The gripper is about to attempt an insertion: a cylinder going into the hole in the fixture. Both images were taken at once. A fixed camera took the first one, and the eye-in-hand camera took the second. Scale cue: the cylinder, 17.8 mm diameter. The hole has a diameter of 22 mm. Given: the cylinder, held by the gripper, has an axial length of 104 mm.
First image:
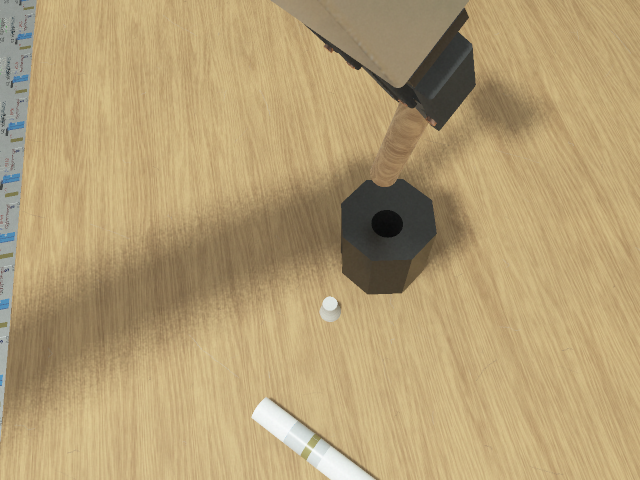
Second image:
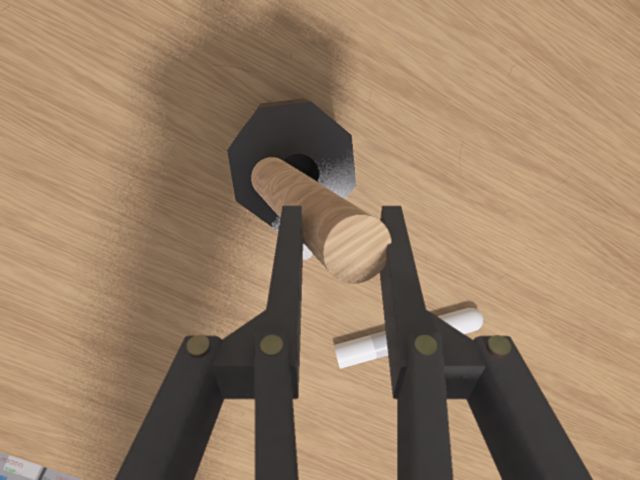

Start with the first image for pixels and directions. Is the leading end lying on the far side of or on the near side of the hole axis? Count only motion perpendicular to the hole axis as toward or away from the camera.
far side
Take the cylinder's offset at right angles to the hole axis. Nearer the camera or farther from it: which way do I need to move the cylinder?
Nearer the camera.
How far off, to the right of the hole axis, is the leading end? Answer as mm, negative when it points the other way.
-7.2
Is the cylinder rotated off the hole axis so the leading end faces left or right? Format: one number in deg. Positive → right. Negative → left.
-9
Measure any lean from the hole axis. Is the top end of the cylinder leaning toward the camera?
Yes
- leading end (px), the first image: (383, 174)
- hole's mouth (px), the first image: (387, 223)
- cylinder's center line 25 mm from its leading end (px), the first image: (392, 156)
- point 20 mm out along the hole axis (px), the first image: (389, 209)
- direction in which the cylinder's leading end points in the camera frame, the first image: [-0.10, 0.31, 0.95]
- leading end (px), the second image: (271, 177)
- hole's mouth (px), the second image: (298, 174)
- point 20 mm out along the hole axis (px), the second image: (300, 182)
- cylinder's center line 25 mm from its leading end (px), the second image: (284, 188)
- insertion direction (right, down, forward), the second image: [-0.10, -0.30, 0.95]
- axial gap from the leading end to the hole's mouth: 39.3 mm
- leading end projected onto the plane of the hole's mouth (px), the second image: (271, 164)
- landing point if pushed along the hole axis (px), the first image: (379, 205)
